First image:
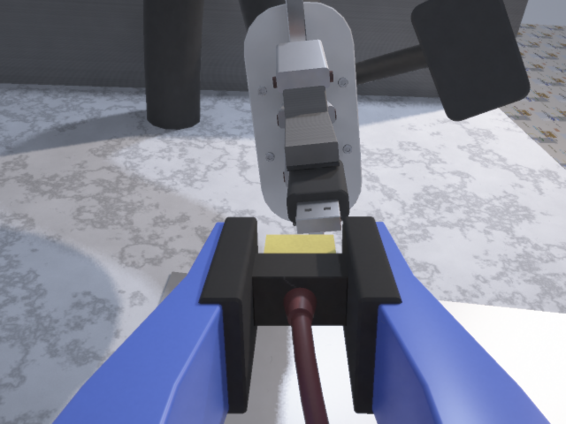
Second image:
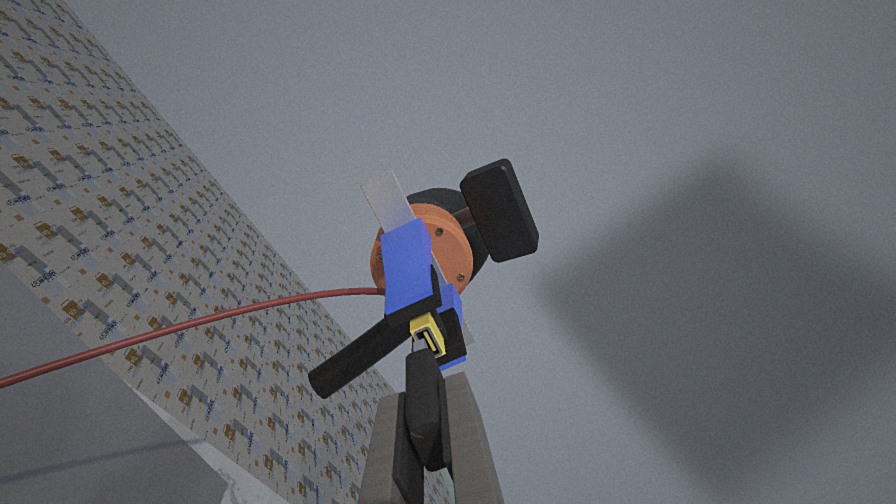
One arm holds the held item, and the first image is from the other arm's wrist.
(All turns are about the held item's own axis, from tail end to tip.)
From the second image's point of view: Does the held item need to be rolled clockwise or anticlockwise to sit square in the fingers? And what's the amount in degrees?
clockwise, 0.1 deg
